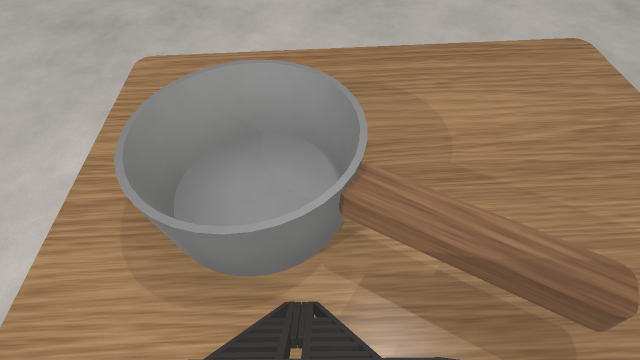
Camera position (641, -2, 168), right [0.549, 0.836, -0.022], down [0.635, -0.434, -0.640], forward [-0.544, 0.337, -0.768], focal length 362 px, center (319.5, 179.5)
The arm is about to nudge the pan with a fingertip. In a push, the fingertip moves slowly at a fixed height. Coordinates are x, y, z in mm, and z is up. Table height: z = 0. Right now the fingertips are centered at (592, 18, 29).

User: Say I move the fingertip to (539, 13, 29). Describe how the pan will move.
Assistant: It slides, and turns clockwise by about 15° (seen from above).

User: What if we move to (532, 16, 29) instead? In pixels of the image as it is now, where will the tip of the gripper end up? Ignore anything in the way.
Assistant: (231, 205)

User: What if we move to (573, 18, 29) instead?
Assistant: (278, 269)
